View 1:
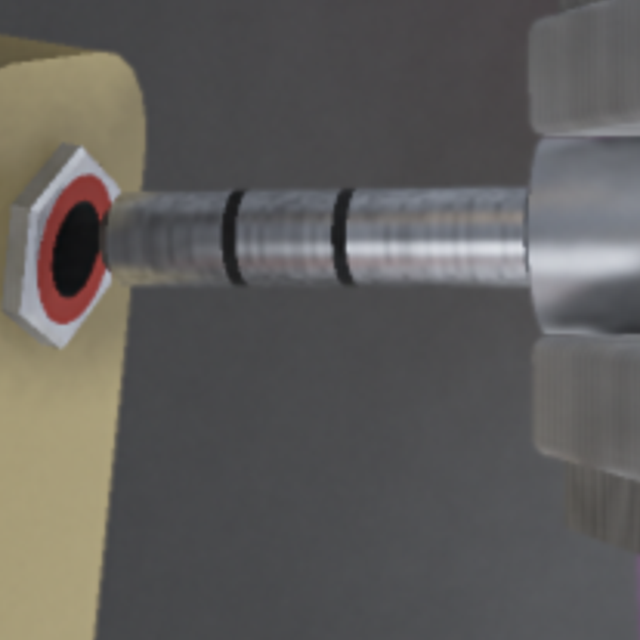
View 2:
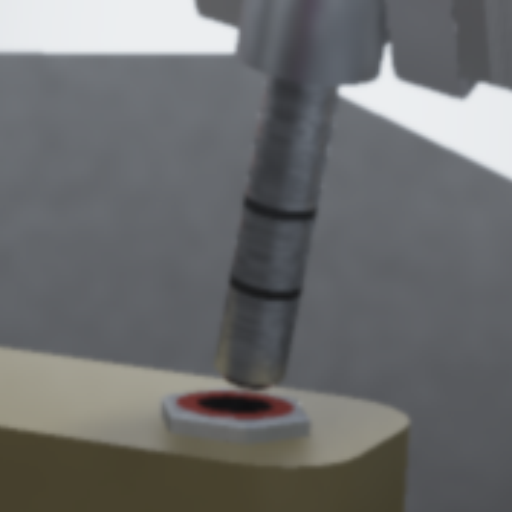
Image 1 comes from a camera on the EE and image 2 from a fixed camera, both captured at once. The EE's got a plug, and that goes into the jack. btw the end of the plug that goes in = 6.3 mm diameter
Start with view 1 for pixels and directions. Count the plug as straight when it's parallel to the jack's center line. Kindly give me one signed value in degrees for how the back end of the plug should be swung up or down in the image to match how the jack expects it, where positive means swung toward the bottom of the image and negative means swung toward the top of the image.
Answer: +11°
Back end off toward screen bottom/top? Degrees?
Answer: Toward screen top, 11°
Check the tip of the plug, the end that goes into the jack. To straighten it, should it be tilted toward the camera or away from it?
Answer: Away from it
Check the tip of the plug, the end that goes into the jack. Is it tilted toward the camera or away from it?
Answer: Toward the camera
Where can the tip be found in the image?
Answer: (111, 239)
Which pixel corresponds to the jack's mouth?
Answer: (76, 249)
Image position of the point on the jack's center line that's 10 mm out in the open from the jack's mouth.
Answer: (207, 276)
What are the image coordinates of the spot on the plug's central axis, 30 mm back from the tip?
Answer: (546, 235)
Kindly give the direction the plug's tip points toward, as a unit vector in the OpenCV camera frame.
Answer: [-0.96, 0.02, 0.27]
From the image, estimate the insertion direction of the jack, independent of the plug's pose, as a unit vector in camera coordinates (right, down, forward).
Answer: [-0.92, -0.17, 0.35]
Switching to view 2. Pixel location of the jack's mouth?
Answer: (235, 404)
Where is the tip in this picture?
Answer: (247, 380)
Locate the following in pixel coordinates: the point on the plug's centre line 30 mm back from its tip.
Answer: (307, 62)
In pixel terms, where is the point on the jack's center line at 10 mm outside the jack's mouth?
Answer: (240, 296)
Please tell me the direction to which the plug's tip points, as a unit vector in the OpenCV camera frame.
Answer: [-0.11, 0.93, 0.35]
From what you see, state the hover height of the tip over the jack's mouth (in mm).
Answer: 2 mm
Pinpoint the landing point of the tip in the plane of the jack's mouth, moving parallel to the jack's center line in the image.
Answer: (246, 407)
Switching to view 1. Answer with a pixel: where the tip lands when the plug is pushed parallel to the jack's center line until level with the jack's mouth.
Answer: (78, 232)
